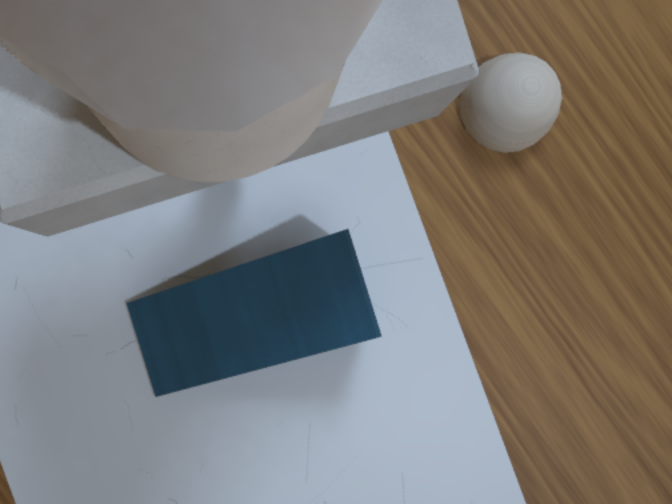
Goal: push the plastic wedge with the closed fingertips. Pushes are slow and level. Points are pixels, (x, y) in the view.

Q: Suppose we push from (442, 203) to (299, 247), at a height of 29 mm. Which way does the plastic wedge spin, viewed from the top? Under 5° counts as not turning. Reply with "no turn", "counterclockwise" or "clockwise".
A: counterclockwise
